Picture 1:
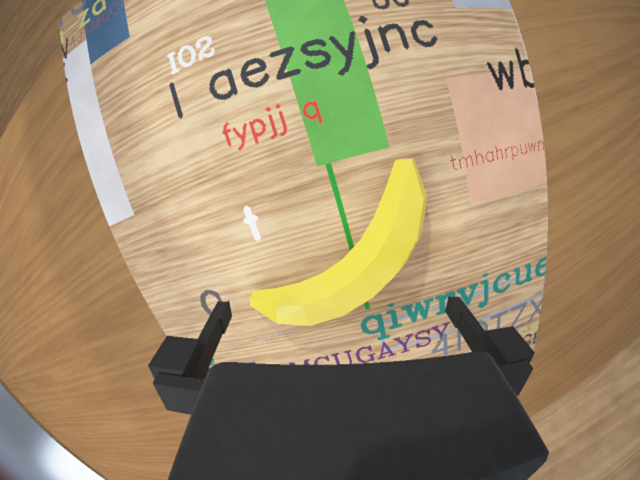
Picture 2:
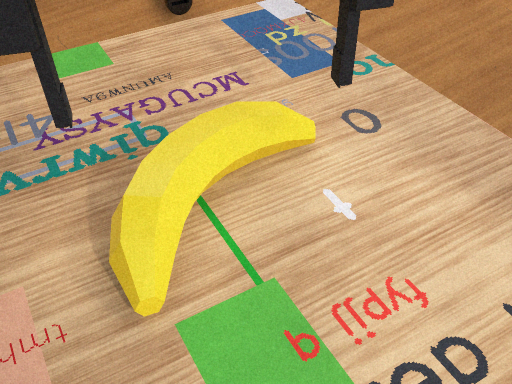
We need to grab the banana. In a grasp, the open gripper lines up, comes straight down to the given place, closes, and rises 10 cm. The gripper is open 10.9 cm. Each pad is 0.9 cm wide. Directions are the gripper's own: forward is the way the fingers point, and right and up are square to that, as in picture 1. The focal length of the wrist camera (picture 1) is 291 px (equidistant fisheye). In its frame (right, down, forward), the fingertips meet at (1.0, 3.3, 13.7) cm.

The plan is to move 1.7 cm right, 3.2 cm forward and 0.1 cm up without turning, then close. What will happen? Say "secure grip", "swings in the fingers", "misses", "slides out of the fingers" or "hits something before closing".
secure grip

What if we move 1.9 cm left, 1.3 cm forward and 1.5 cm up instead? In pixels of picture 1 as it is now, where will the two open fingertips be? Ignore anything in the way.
(199, 269) and (408, 268)

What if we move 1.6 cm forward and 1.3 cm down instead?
(241, 311) and (432, 307)
